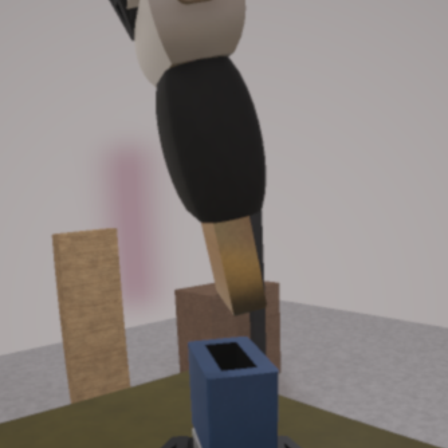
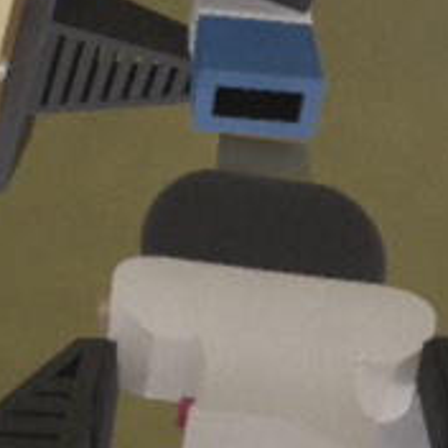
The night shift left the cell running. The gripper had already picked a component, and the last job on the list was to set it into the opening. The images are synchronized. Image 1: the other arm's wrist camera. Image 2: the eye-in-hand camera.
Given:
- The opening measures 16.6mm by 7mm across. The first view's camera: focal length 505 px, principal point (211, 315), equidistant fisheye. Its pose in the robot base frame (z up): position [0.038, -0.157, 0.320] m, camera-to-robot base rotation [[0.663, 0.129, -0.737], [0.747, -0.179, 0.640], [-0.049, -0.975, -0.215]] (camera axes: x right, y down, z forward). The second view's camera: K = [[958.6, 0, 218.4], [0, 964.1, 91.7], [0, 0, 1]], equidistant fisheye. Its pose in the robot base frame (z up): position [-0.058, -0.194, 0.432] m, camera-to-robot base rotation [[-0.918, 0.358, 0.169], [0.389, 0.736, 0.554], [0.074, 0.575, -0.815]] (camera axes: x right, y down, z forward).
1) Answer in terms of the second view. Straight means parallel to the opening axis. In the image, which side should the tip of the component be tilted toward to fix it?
Left

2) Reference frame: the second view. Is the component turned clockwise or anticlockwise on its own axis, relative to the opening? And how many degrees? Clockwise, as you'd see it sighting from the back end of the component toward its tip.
Clockwise, 1 degree

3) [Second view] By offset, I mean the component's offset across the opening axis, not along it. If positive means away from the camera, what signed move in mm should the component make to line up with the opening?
-2.4 mm

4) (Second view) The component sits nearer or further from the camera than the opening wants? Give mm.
Further, 2.4 mm.

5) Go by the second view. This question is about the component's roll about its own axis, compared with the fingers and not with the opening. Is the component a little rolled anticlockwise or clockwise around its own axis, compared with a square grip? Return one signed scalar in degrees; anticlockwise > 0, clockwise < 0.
-9

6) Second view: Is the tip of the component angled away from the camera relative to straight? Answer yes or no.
yes

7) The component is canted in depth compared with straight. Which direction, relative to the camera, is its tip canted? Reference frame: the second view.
Away from the camera
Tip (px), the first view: (240, 299)
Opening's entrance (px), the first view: (229, 355)
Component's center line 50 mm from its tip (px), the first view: (182, 42)
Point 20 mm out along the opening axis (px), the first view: (226, 255)
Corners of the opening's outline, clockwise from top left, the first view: (204, 344), (236, 341), (257, 367), (221, 371)
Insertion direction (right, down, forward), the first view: [0.03, 0.97, 0.25]
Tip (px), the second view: (259, 154)
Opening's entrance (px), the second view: (257, 104)
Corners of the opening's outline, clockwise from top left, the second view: (215, 85), (305, 93), (298, 123), (210, 116)
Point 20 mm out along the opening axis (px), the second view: (265, 175)
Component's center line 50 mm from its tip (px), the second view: (267, 327)
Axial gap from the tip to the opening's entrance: 11.2 mm
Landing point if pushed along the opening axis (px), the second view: (255, 115)
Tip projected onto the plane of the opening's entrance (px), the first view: (241, 354)
